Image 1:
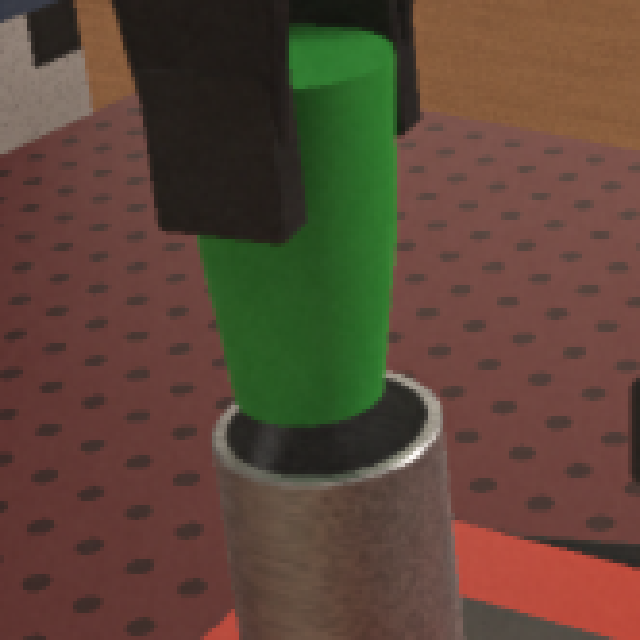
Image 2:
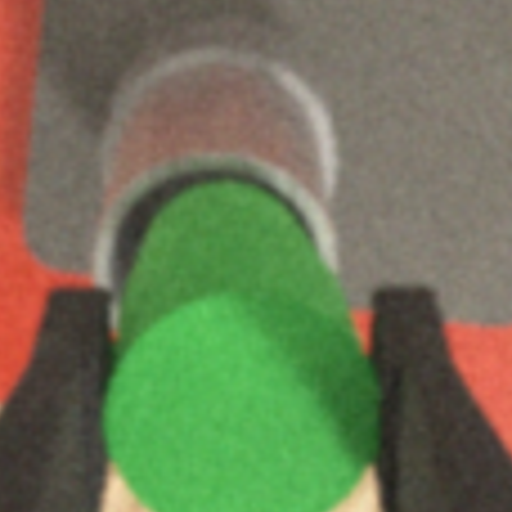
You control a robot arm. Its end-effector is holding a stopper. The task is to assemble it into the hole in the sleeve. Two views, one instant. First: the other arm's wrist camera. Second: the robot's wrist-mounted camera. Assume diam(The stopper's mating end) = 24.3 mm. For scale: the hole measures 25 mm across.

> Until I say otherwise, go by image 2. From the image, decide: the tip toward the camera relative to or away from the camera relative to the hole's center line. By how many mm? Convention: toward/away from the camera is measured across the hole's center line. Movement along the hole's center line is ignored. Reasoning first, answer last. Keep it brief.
Image 2: tip at (223, 259), hole at (214, 271)
Image 1: tip at (309, 391), hole at (327, 422)
Let g be the gap along the axis, d the offset away from image 2's camera, and s the offset to the right in image 2
s ≈ 1.0 mm
In image 2 it looks -1.4 mm out along the axis: 0.34 g + 0.94 d - 0.01 s = -1.4
In image 1 it looks 4.1 mm out along the axis: 0.87 g - 0.26 d + 0.42 s = 4.1
Solving: g = 3.4 mm, d = -2.7 mm
Final answer: toward, 2.7 mm
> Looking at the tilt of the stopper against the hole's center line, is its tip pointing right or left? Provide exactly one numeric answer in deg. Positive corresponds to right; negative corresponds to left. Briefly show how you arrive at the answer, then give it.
Tip at (223, 259)
30 mm back along its center line: (237, 364)
If it were straight, that would be at (221, 359)
The difference has a component of 16.0 px right
At about 10.08 px/mm, that's 16.0 / 10.08 = 1.6 mm
Its tail end leans asin(1.6 / 30) = 3° that way, so its tip points left
Final answer: -3
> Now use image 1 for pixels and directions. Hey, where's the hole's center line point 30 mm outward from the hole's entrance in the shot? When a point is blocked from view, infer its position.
(301, 199)
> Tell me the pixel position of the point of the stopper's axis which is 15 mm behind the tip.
(301, 279)
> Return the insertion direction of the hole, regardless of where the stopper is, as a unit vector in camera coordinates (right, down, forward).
[0.08, 0.94, 0.34]
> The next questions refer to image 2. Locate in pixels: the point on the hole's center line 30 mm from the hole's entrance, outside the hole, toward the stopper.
(210, 371)
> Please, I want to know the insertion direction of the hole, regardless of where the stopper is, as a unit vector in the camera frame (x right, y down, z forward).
[0.00, -0.39, 0.92]
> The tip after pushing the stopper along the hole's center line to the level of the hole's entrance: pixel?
(224, 249)
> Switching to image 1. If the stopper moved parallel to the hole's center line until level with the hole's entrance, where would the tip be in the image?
(312, 415)
